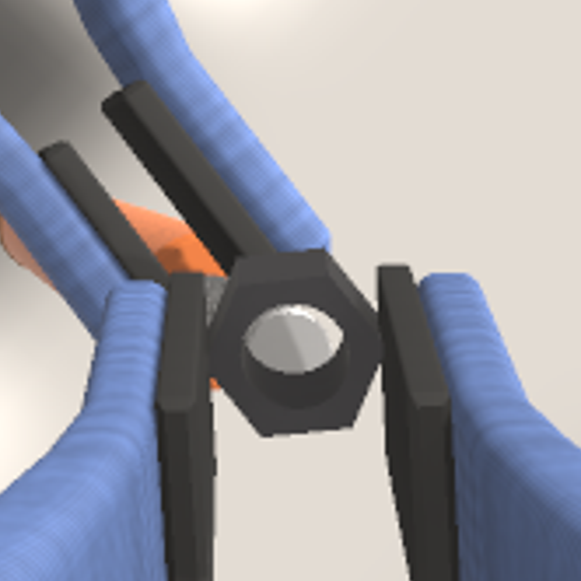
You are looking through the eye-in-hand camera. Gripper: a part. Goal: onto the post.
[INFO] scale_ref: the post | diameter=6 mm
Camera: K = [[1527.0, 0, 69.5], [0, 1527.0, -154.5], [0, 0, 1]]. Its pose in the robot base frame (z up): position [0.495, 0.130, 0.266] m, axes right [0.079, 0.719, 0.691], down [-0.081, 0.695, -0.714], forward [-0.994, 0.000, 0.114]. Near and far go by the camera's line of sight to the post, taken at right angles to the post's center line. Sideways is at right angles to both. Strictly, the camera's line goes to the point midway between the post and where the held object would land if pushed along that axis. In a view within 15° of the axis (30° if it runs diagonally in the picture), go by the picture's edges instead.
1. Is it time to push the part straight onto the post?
Not yet. Swing the part's back end 20° up in the image and 7° away from the camera, pivoting on its leading end. Shift the part 2 mm down in the image and 1 mm away from the camera. Then guide it straight on.

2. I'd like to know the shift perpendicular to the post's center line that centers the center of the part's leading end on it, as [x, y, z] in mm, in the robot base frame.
[0.2, 1.8, -1.4]

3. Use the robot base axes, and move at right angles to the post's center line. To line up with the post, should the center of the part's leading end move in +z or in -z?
-z

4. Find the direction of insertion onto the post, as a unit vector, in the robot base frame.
[-0.99, 0.00, -0.12]

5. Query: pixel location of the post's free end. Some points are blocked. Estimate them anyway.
(289, 355)

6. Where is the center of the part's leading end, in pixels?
(291, 323)

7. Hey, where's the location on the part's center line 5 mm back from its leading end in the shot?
(294, 356)

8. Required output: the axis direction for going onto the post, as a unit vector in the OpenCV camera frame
[-0.16, 0.16, 0.97]

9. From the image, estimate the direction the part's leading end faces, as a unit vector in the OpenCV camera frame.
[0.11, -0.09, 0.99]

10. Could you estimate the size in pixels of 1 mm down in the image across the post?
15.9

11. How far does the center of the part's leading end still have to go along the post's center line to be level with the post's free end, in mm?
2 mm

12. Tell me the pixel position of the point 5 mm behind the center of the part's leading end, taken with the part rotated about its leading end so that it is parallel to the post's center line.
(316, 335)

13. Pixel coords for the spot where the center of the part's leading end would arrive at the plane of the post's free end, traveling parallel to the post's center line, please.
(283, 319)

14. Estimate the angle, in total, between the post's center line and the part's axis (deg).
21
